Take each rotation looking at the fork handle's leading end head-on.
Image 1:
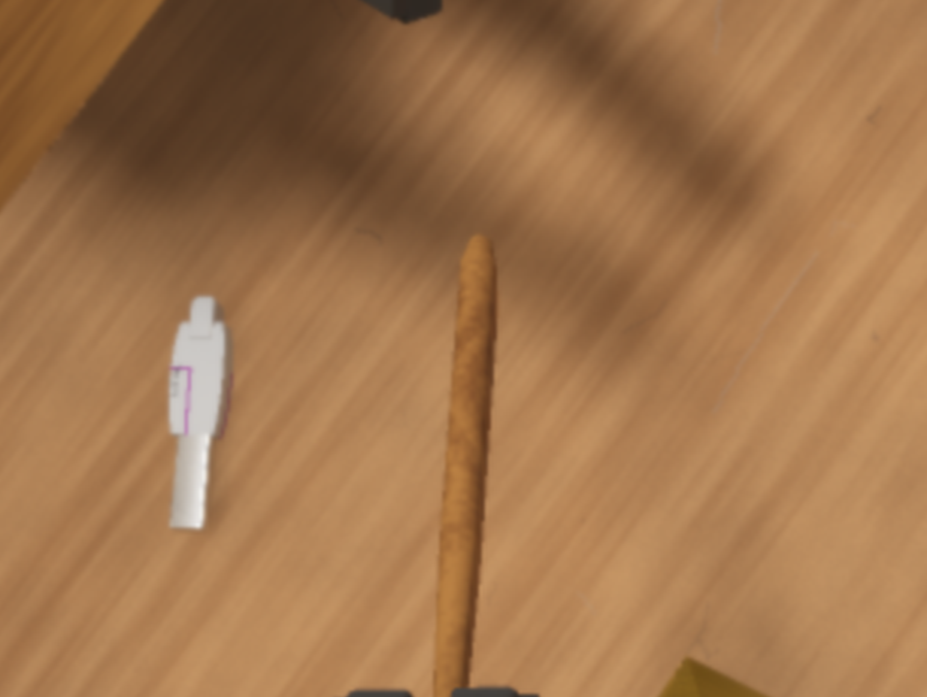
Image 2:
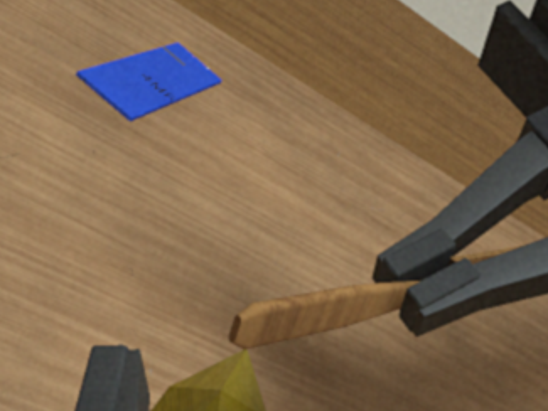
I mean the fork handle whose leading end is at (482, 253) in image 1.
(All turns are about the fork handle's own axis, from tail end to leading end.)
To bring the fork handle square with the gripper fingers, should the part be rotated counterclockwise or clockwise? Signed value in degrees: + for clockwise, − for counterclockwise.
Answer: +16

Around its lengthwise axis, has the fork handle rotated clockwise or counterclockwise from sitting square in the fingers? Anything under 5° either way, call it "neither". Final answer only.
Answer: Counterclockwise
